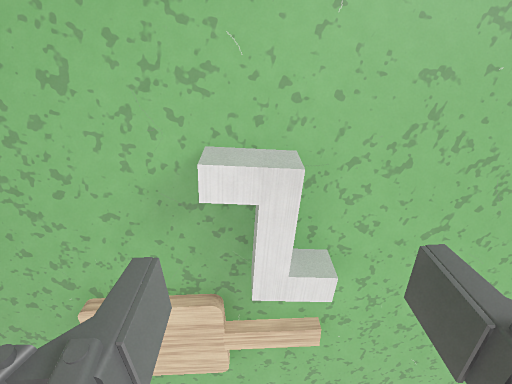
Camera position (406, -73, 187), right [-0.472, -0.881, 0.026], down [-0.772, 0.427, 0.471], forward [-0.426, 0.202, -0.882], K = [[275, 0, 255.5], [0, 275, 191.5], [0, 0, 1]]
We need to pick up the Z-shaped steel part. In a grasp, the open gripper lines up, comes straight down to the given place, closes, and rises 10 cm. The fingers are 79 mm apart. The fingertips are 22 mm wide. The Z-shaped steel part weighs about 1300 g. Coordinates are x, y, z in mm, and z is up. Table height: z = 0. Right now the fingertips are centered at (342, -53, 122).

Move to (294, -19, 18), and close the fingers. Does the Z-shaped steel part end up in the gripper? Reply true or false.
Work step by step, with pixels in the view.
Open fingertips: (204, 234) and (308, 229)
Their height above the table: 18 mm
Way in: clear.
The fingers overlap it by 15 mm from their tips.
Width at the pads: 26 mm
Once gripped, the pads press on it head-on.
Weight: about 1300 g
Center of mass: (273, 229), 0 mm horizontally from the middle of where it's gripped
The pads can hold that.
Answer: true

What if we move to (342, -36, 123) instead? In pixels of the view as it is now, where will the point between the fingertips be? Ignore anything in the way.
(242, 298)

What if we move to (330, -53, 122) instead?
(303, 300)

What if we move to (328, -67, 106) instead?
(331, 257)

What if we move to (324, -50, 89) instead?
(290, 250)
